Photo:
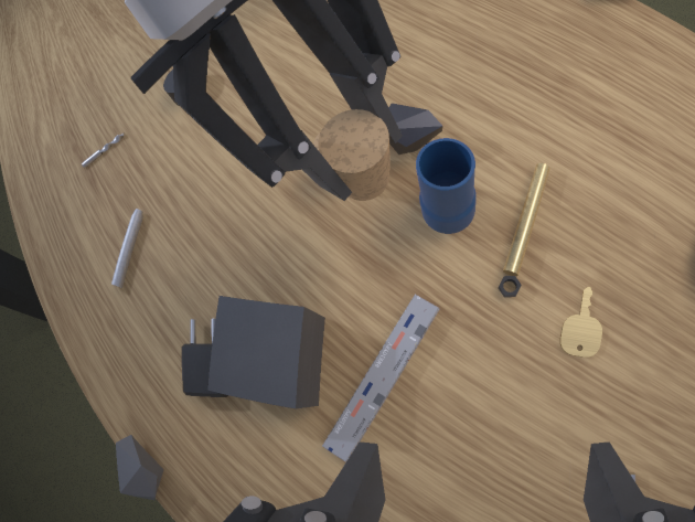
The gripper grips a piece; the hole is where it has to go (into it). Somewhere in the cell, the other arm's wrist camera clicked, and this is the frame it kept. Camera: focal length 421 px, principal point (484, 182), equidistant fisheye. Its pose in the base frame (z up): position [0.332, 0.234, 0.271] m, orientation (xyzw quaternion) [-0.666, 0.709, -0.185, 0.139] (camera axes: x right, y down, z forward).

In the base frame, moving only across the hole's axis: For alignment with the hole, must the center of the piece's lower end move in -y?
Yes

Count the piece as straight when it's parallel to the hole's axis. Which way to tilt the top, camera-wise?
Away from the camera.

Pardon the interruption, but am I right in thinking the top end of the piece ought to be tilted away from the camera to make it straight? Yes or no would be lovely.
Yes

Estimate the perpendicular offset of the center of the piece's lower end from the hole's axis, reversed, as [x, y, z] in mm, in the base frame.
[16.5, -41.3, 0.0]

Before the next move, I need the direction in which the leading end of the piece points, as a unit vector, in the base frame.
[0.05, 0.08, -1.00]

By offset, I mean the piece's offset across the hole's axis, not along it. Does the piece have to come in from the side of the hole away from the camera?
No

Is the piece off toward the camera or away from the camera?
toward the camera

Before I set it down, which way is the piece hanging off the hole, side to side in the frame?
Left

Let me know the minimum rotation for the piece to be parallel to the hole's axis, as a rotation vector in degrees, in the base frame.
[-5, 3, 0]

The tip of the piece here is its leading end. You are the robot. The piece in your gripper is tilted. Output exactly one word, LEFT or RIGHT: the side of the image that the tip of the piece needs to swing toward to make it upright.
RIGHT

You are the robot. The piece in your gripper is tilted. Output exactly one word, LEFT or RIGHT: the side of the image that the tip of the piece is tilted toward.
LEFT

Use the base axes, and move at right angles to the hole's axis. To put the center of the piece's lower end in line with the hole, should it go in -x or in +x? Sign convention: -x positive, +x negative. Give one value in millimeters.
-16.5
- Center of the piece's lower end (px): (364, 176)
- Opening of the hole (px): (445, 162)
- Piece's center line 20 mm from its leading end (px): (358, 158)
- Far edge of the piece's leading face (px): (360, 154)
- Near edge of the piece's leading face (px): (368, 200)
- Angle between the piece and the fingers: 30 deg
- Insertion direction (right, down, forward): [-0.05, 0.45, 0.89]
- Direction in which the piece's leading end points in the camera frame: [-0.13, 0.40, 0.91]
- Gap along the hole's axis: 19.3 mm
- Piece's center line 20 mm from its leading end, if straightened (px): (355, 156)
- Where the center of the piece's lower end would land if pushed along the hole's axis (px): (371, 192)
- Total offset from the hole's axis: 44.5 mm
